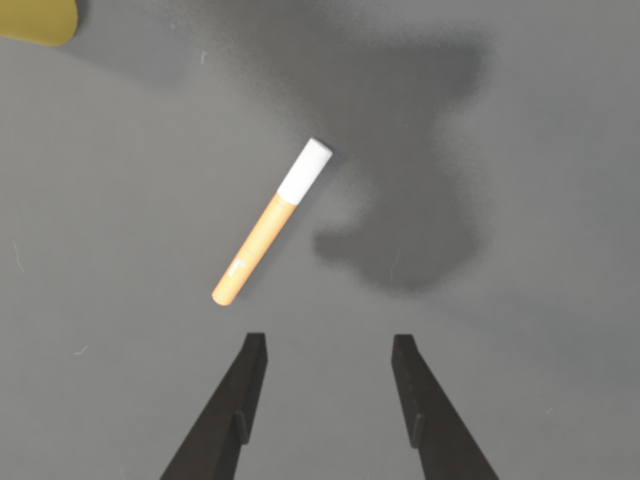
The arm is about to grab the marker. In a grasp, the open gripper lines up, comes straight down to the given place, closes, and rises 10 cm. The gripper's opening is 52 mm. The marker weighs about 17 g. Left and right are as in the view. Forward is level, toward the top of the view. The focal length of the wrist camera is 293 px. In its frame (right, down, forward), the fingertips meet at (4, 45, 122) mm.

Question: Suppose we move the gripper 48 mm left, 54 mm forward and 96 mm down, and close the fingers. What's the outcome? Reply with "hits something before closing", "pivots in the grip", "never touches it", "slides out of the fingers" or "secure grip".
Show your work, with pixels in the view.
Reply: Open fingertips: (215, 169) and (295, 168)
Their height above the table: 10 mm
Way in: a finger hits the marker at (298, 183).
Answer: hits something before closing

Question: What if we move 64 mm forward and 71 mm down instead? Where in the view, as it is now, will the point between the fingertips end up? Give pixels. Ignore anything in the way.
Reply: (330, 161)

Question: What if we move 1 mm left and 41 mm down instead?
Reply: (326, 291)

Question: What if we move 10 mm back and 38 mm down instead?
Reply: (328, 309)

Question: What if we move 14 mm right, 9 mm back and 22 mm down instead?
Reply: (356, 328)
